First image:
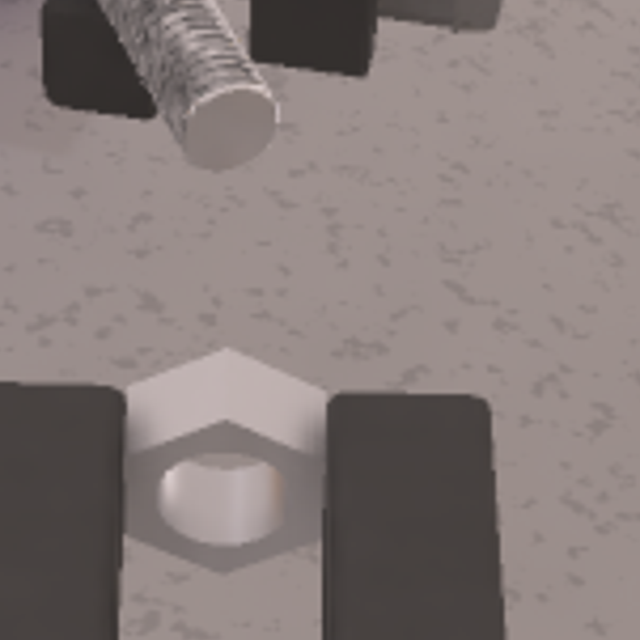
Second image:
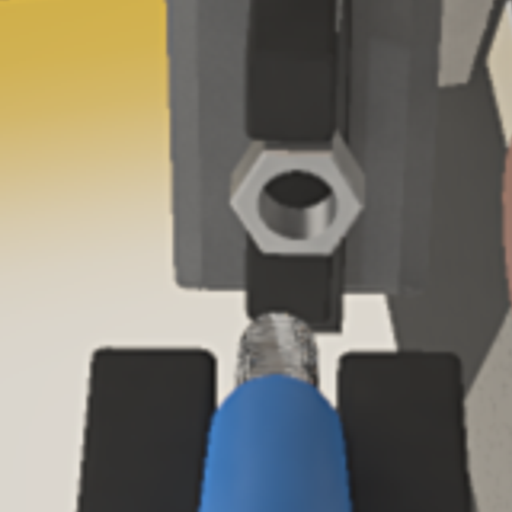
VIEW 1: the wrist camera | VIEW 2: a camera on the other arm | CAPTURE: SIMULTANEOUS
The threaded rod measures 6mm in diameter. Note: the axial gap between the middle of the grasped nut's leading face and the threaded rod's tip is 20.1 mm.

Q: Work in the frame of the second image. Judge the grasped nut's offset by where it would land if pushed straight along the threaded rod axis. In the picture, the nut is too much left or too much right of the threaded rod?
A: Too much right

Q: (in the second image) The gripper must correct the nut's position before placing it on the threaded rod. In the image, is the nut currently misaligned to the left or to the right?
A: To the right
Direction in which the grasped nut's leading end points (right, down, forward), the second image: [0.03, 0.61, -0.79]
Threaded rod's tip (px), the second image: (277, 351)
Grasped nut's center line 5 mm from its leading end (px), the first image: (224, 498)

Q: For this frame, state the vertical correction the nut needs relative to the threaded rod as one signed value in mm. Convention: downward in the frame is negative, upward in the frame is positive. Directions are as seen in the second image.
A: -7.6 mm
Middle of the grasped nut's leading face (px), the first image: (225, 424)
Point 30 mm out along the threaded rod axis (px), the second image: (278, 274)
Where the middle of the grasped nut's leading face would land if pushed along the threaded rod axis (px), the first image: (98, 179)
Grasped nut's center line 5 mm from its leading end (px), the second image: (298, 175)
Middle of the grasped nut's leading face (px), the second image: (297, 205)
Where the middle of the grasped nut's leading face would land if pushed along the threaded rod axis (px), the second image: (299, 249)

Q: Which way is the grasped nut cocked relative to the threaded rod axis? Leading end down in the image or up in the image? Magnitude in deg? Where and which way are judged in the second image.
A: 21° down

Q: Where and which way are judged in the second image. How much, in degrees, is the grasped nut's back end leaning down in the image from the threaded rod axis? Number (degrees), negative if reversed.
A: -21
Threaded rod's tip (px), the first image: (230, 130)

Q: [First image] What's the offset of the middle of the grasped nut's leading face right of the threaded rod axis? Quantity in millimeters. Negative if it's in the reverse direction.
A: -7.6

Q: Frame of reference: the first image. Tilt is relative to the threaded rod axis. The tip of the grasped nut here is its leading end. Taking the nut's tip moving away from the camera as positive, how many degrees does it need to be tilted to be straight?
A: -7°
